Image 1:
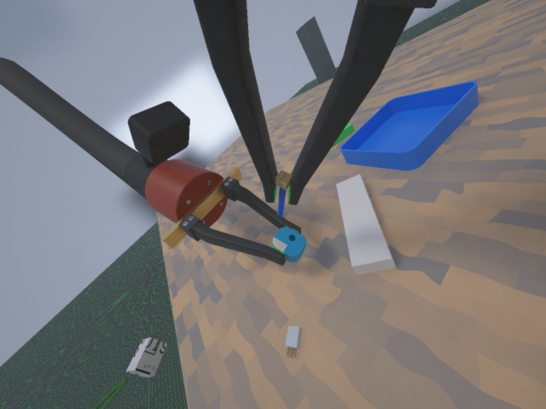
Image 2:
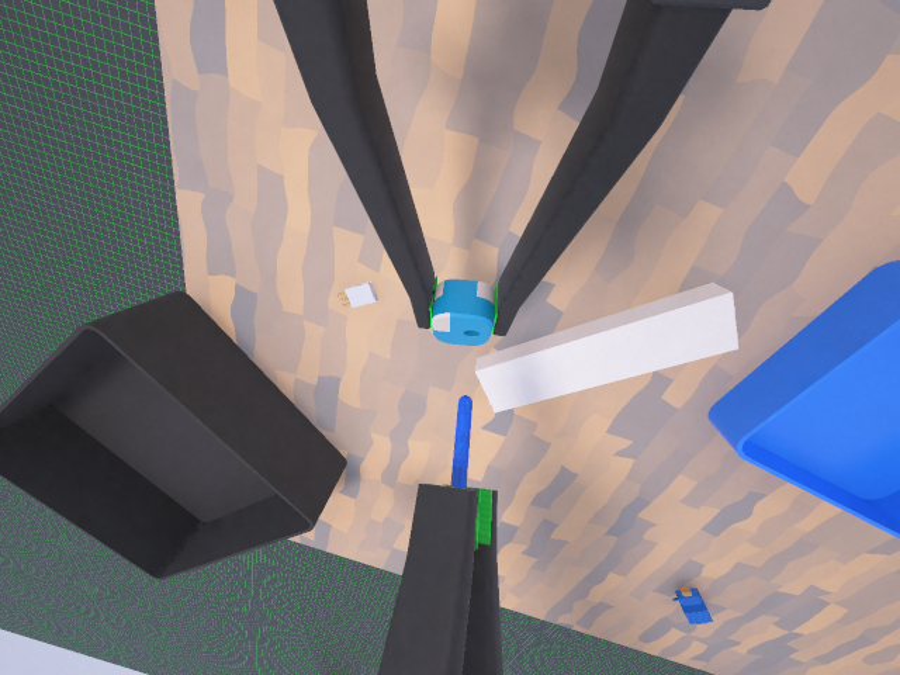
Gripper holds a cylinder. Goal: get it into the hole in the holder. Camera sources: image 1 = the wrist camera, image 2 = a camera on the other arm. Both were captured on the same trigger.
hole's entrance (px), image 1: (292, 237)
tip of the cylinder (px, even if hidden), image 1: (280, 214)
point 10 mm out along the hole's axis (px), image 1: (293, 232)
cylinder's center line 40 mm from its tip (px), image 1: (283, 183)
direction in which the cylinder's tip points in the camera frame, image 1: [-0.02, 0.56, 0.83]
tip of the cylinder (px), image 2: (466, 395)
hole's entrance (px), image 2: (471, 334)
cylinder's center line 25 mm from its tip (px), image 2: (459, 475)
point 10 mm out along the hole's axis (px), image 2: (469, 356)
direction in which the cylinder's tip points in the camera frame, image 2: [0.10, -0.92, 0.38]
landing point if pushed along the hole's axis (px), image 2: (472, 318)
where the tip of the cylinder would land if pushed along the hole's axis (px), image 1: (278, 230)
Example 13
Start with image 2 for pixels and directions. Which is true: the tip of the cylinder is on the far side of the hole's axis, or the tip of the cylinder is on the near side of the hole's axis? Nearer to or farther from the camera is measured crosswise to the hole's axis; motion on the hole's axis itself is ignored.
near side
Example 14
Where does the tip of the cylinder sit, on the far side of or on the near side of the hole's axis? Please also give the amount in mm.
near side, 15 mm
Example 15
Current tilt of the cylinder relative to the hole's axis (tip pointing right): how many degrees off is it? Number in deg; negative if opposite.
0
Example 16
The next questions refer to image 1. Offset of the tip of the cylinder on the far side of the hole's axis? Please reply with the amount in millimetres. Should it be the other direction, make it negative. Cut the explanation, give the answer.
5
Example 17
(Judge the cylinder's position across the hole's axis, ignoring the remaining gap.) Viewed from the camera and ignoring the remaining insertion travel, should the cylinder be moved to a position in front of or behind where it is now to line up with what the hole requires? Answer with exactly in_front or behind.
in_front
